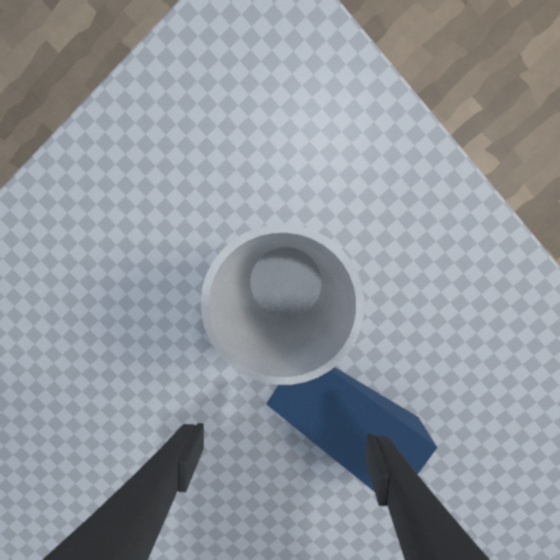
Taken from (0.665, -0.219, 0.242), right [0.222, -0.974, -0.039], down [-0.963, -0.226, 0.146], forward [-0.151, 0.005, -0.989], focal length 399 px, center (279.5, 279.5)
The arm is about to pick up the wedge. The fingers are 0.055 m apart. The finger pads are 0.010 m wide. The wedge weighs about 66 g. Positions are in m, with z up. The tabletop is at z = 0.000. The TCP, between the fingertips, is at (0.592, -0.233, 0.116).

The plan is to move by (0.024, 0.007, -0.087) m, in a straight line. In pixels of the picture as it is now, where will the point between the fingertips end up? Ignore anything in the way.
(286, 312)

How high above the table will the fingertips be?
0.029 m

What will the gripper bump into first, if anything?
The cup
